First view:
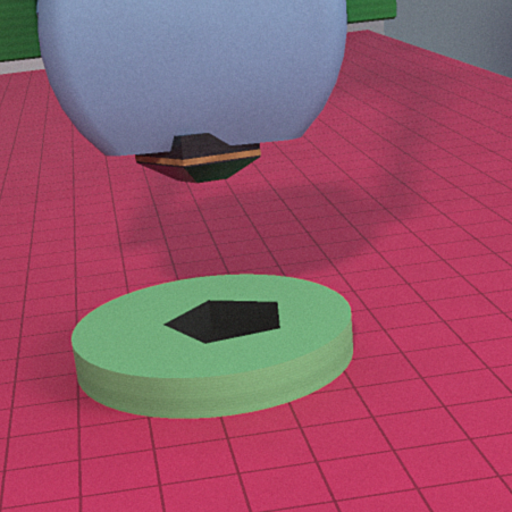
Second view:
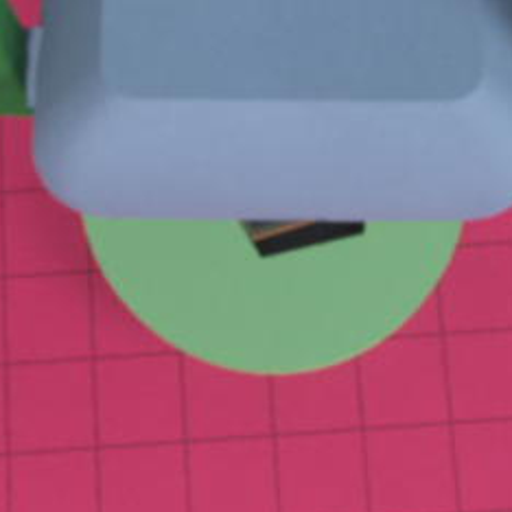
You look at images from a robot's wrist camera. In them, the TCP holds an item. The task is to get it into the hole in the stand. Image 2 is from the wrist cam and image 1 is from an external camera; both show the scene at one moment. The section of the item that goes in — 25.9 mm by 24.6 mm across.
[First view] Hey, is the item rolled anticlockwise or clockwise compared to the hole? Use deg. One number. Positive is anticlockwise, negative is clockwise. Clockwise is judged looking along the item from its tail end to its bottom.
4

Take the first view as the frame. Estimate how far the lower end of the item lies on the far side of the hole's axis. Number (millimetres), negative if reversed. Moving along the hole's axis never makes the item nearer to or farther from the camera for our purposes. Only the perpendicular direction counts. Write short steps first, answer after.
Bottom at x=205, y=178, hole at x=226, y=319
Gap along the axis ≈ 32.3 mm
Pushed straight in, it lands at x=220, y=325
Its miss has a component of 5.8 px nearer to the camera
Scale that way ≈ 1.65 px/mm
Offset = 5.8 / 1.65 = 3.5 mm
So: -3.5

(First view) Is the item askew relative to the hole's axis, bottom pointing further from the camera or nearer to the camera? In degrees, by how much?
Nearer, 4 deg

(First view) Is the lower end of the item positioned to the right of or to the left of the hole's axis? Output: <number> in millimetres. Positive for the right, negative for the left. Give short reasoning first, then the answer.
Bottom at x=205, y=178, hole at x=226, y=319
Gap along the axis ≈ 32.3 mm
Pushed straight in, it lands at x=220, y=325
Its miss has a component of 7.1 px to the left
Scale that way ≈ 4.62 px/mm
Offset = 7.1 / 4.62 = 1.5 mm
So: -1.5
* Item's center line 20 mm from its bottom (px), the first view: x=196, y=78
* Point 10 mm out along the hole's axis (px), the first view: x=222, y=275
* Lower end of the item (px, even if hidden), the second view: x=284, y=154
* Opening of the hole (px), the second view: x=295, y=176
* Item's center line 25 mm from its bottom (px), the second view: x=287, y=94
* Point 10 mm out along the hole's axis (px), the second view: x=296, y=163
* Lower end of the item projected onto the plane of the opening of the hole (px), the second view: x=285, y=198
